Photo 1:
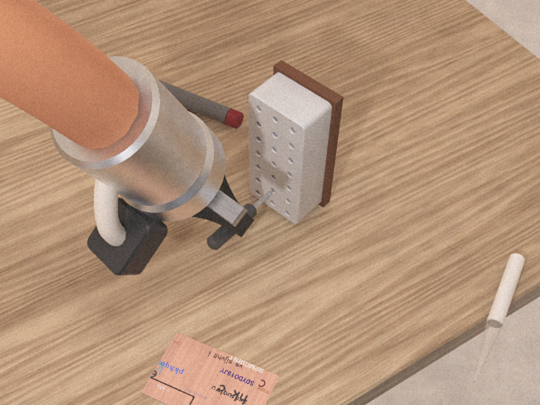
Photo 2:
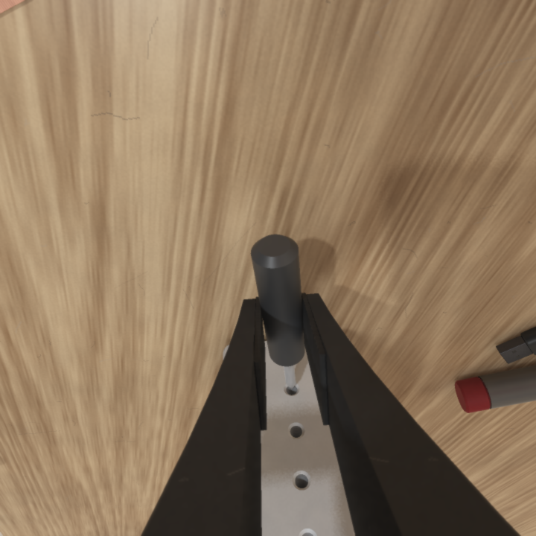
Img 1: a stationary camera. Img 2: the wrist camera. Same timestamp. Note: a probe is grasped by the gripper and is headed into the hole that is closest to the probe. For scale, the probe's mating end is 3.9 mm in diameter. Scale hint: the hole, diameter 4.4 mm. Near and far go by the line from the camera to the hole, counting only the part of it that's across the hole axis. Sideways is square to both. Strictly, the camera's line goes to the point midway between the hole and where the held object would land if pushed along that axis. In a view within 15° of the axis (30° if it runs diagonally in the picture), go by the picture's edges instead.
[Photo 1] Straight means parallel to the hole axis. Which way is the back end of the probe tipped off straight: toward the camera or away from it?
The back end is tipped toward the camera.
